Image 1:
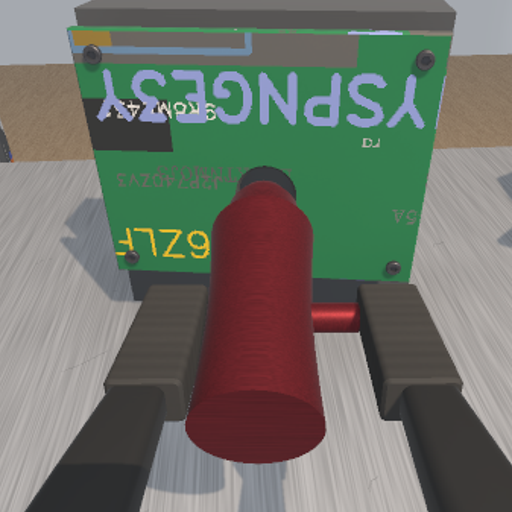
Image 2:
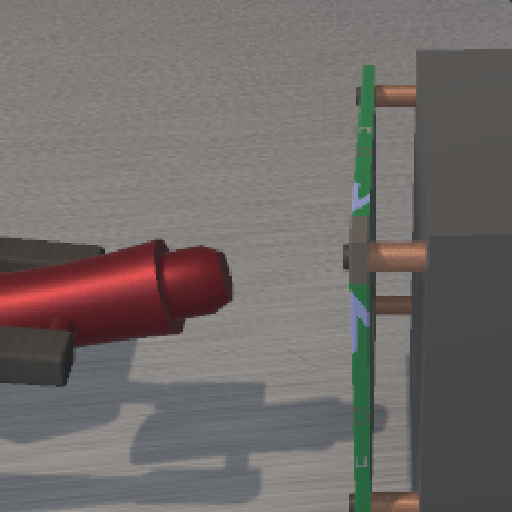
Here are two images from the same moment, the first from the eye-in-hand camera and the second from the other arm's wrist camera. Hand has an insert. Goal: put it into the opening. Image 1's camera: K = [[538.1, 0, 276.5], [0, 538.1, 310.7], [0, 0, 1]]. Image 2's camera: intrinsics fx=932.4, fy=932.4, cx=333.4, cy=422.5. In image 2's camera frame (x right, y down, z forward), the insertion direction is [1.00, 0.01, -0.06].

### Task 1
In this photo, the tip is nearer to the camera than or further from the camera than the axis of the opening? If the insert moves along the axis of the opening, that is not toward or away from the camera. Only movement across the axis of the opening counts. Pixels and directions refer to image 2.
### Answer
Nearer

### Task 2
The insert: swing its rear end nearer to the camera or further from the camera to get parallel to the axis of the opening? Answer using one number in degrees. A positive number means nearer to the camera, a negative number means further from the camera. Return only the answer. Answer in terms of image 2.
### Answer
1

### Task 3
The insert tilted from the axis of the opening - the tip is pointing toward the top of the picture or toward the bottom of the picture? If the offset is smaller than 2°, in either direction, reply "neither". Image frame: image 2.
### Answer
Up

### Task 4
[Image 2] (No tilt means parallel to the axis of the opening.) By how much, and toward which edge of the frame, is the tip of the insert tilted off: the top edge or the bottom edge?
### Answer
10° toward the top edge
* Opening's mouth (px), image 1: x=266, y=195
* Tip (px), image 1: x=263, y=201
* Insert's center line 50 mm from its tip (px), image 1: x=257, y=389
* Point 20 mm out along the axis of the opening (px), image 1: x=257, y=230
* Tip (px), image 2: x=226, y=276
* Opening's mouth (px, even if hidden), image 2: x=359, y=317
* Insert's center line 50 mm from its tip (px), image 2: x=7, y=317
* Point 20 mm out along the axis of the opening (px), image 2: x=270, y=317
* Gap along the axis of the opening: 28 mm
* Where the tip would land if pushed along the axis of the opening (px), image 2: x=358, y=275
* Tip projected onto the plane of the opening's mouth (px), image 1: x=274, y=152
